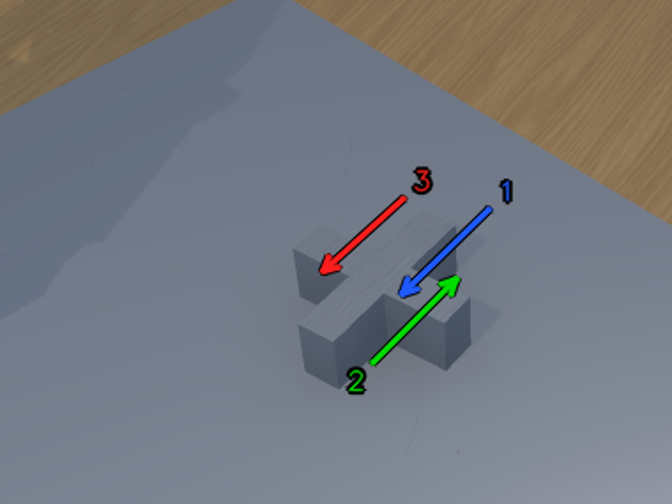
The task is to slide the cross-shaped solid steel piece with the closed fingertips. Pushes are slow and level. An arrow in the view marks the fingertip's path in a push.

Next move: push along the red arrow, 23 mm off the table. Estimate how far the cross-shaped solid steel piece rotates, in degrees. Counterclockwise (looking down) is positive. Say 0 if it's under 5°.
33
